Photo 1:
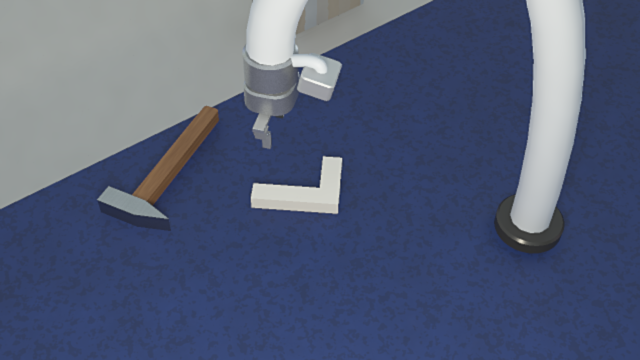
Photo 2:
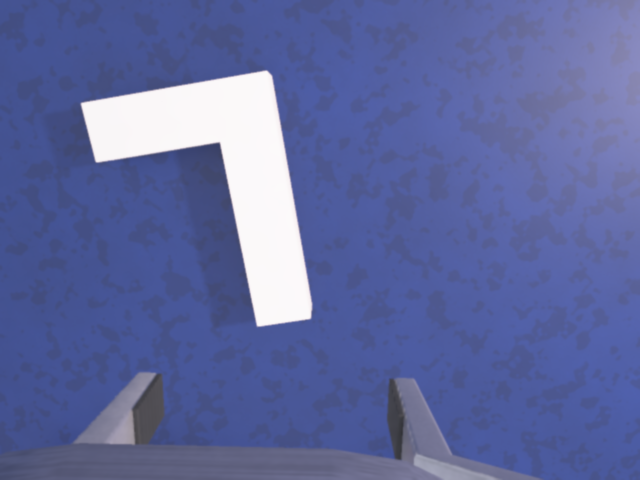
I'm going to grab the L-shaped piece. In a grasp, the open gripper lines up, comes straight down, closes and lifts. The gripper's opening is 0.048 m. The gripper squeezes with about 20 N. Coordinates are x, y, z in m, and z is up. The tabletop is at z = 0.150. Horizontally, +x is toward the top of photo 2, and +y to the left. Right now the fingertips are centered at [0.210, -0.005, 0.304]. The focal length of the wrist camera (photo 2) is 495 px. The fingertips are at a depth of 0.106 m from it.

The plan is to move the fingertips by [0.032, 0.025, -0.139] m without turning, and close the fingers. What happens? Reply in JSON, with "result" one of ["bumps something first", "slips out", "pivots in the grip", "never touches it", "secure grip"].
{"result": "secure grip"}

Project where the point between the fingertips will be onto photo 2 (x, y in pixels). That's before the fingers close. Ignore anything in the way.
[251, 181]

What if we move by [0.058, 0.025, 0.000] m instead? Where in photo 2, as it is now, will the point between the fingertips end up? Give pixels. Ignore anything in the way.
[137, 120]

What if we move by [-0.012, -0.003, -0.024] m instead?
[295, 390]

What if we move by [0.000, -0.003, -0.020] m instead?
[296, 356]

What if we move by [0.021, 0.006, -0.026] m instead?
[262, 269]
